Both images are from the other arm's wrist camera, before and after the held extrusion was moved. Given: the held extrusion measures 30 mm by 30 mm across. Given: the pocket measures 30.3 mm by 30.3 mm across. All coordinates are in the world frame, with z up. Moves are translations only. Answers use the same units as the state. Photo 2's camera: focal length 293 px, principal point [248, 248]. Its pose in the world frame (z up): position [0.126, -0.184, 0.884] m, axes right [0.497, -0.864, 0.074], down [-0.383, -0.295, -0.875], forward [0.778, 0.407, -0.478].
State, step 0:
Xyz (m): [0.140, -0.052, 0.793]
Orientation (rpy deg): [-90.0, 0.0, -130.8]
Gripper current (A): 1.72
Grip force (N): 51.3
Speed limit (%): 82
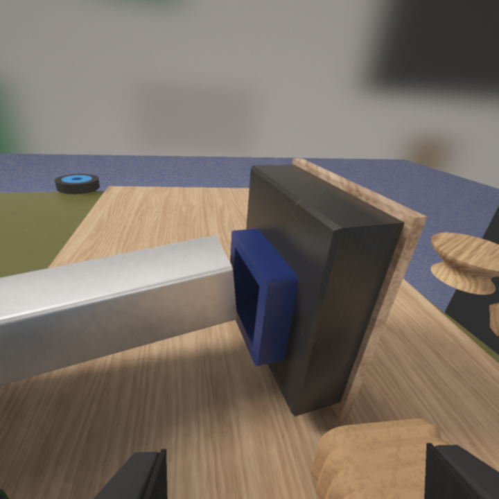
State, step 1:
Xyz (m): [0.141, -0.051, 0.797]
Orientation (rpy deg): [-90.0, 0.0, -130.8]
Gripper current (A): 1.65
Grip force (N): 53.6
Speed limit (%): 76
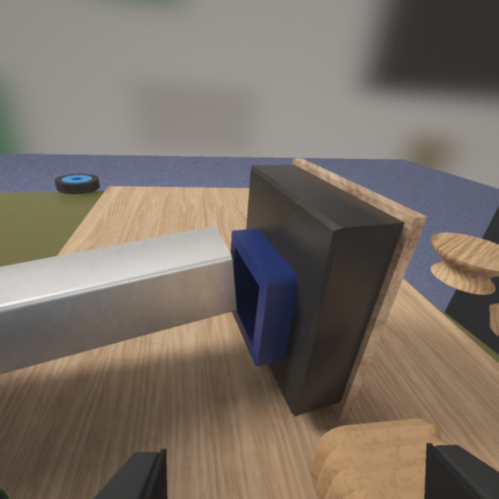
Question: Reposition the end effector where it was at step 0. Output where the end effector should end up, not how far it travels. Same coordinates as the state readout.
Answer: [0.140, -0.052, 0.793]
